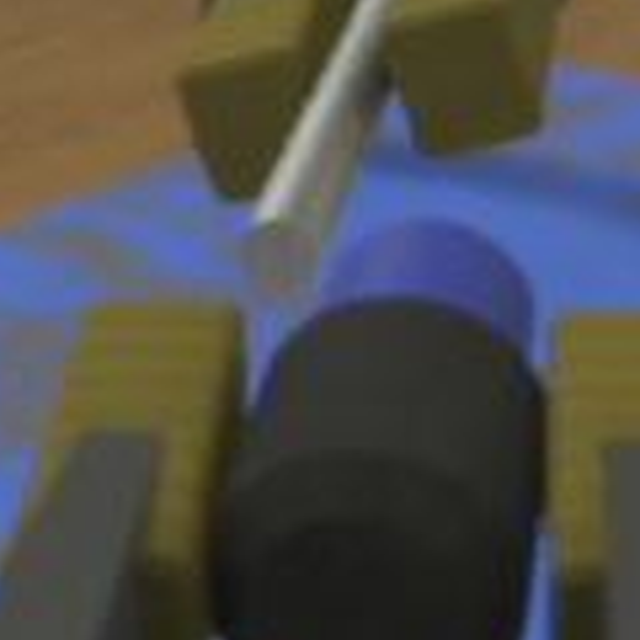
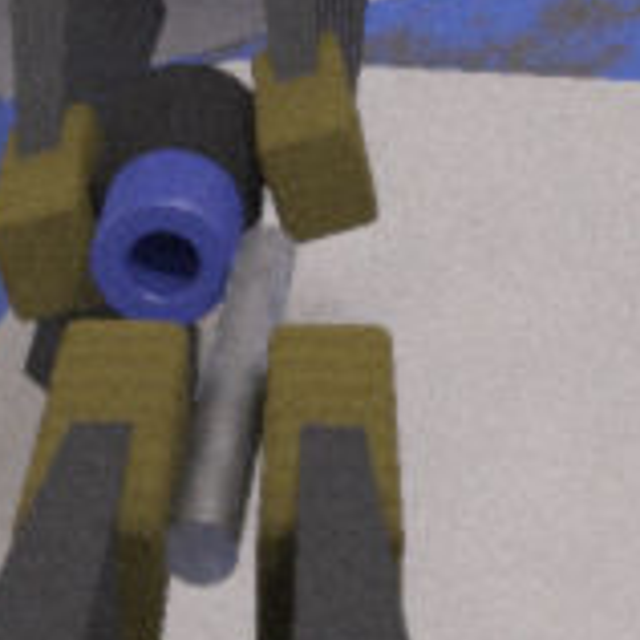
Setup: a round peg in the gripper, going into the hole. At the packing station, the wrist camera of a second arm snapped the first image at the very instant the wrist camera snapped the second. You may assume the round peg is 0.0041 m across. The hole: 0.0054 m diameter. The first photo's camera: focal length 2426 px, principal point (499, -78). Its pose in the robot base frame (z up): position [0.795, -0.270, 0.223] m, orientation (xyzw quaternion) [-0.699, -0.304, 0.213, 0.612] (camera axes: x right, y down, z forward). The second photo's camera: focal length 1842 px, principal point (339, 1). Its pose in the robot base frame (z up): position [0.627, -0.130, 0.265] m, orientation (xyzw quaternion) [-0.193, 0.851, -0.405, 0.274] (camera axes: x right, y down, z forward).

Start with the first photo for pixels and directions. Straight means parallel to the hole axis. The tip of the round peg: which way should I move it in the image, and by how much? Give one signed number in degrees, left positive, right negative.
-3°

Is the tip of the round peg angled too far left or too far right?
Too far left

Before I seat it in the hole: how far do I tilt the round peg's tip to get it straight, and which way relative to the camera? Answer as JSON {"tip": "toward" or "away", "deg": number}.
{"tip": "toward", "deg": 2}

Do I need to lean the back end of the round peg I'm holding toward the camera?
No.

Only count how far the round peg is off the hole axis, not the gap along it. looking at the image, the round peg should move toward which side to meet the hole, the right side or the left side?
the right side

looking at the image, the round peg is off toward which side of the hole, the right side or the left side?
the left side

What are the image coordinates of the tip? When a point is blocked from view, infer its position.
(277, 255)

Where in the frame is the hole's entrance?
(430, 309)

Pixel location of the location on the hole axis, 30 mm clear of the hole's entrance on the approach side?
(491, 53)

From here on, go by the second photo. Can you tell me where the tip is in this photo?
(267, 251)

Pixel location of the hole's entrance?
(162, 266)

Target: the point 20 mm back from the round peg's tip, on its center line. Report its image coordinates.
(231, 412)

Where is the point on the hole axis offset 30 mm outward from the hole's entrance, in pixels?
(109, 524)

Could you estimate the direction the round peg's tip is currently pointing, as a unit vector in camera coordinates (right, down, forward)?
[0.07, -0.35, 0.94]

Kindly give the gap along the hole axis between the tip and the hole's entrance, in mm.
3.1 mm

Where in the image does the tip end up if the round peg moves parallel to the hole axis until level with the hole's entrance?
(269, 230)

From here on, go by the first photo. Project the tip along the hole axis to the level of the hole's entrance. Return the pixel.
(265, 287)
